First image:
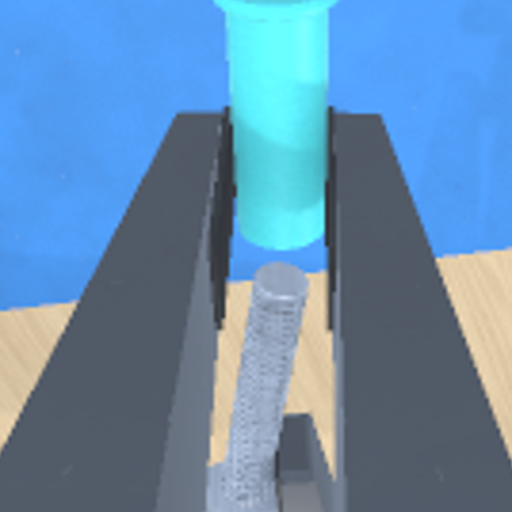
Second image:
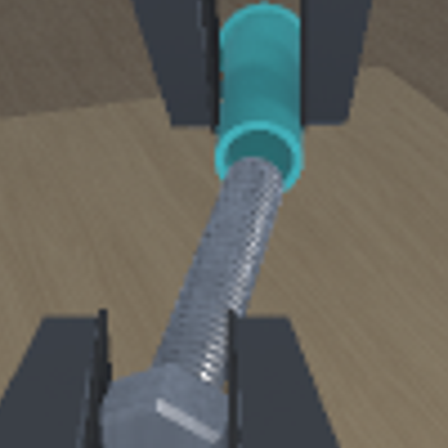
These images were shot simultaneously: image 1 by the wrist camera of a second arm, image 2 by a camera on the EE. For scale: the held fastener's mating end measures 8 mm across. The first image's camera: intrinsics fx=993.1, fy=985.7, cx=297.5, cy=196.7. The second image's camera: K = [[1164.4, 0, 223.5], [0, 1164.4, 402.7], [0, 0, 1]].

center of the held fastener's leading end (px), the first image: (281, 278)
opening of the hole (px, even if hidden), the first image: (282, 221)
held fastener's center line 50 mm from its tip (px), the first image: (242, 501)
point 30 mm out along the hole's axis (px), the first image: (286, 376)
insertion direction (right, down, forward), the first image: [-0.01, -0.81, -0.59]
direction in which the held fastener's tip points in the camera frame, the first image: [0.14, -0.80, -0.58]
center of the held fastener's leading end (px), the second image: (255, 182)
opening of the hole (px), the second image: (258, 160)
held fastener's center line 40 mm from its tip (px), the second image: (186, 379)
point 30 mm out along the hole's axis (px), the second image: (252, 291)
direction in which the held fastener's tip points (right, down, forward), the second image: [0.20, -0.66, 0.73]
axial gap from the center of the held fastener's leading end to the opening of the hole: 8.6 mm
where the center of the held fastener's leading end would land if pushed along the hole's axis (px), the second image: (256, 149)
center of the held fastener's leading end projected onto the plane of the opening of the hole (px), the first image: (280, 230)

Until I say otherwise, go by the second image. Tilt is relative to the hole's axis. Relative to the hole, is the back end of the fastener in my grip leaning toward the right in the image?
No

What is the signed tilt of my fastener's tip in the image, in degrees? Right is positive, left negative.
8.9°
